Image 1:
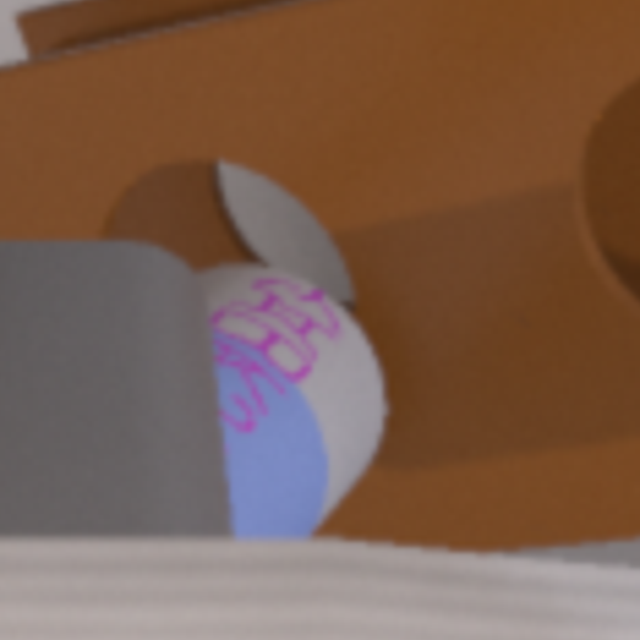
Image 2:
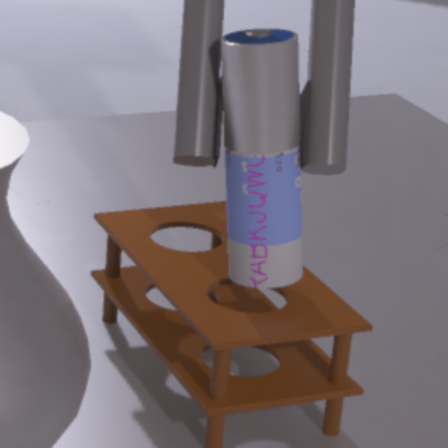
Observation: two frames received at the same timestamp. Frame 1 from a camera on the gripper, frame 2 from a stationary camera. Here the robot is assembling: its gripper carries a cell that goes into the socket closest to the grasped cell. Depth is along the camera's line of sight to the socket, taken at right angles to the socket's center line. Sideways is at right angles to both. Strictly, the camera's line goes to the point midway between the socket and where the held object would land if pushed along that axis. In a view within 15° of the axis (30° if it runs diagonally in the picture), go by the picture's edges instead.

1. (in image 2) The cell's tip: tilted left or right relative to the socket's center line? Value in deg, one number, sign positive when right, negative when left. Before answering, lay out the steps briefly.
Tip at (265, 275)
50 mm back along its center line: (261, 107)
If it were straight, that would be at (283, 110)
The difference has a component of 22.5 px left
At about 3.68 px/mm, that's 22.5 / 3.68 = 6.1 mm
Its rear end leans asin(6.1 / 50) = 7° that way, so its tip points right
So: +7
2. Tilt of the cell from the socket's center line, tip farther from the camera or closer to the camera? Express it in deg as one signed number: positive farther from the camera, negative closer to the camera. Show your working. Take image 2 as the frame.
If it were straight, the cell would be seen about 66° from end-on
It's seen about 69° from end-on
Its rear end leans 69 - 66 = 3° farther from the camera, so its tip points closer to the camera
So: -3
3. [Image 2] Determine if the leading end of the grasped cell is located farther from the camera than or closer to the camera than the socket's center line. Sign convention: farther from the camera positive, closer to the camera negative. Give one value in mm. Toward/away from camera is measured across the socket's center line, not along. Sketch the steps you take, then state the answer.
Image 2: tip at (265, 275), socket at (246, 294)
Image 1: tip at (259, 388), socket at (223, 292)
Let g be the gap along the axis, d the offset away from image 2's camera, and s the offset to the right in image 2
s ≈ 4.8 mm
In image 2 it looks 6.1 mm out along the axis: 0.9 g + 0.43 d = 6.1
In image 1 it looks 7.5 mm across the axis (down is positive): 0.84 d + 0.54 s = 7.5
Solving: g = 4.0 mm, d = 5.8 mm
So: +5.8
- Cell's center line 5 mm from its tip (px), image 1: (235, 412)
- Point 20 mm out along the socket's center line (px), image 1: (99, 408)
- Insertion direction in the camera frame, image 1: [0.50, -0.25, 0.83]
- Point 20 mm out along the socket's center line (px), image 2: (253, 230)
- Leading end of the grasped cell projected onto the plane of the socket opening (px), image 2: (264, 288)
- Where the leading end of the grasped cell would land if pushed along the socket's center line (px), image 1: (281, 365)
